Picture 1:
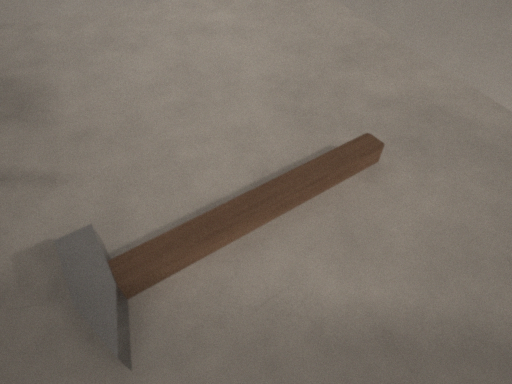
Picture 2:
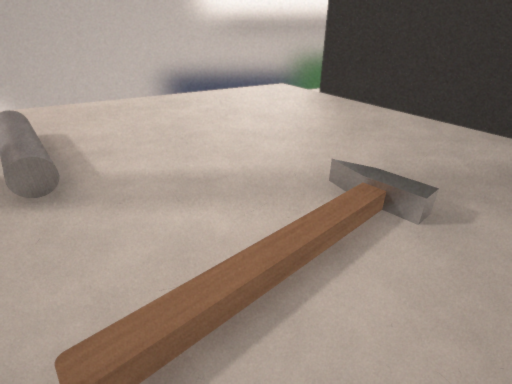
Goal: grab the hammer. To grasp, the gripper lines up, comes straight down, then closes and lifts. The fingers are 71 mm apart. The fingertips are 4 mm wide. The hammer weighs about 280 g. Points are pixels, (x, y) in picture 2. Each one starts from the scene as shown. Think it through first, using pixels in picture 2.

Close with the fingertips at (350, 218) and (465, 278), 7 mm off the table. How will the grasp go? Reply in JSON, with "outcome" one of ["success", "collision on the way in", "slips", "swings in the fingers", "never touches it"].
Way in: a finger hits the hammer at (351, 205).
Answer: {"outcome": "collision on the way in"}

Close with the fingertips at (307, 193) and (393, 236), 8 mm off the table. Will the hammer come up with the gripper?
Way in: clear.
The fingers overlap it by 8 mm from their tips.
Width at the pads: 19 mm
Once gripped, the pads press on it head-on.
Weight: about 280 g
Center of mass: (372, 196), 30 mm horizontally from the middle of where it's gripped
The pads can hold that.
Answer: Yes

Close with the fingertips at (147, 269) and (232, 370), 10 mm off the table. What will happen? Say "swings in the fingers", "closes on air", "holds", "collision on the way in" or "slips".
Way in: clear.
The fingers overlap it by 6 mm from their tips.
Width at the pads: 19 mm
Once gripped, the pads press on it head-on.
Weight: about 280 g
Center of mass: (372, 196), 158 mm horizontally from the middle of where it's gripped
That's more twist than the pads can resist.
Answer: swings in the fingers

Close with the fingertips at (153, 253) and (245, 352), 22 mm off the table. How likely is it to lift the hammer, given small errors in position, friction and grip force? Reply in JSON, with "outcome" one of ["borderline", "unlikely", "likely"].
Way in: clear.
Between the pads: nothing. They close 6 mm short of it.
Answer: {"outcome": "unlikely"}

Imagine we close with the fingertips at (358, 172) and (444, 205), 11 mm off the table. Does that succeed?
Way in: clear.
The fingers overlap it by 11 mm from their tips.
They only catch its edge, so the first finger pushes it aside.
Answer: No.

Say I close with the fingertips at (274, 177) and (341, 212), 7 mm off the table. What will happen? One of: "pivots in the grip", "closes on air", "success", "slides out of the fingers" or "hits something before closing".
Way in: a finger hits the hammer at (343, 202).
Answer: hits something before closing
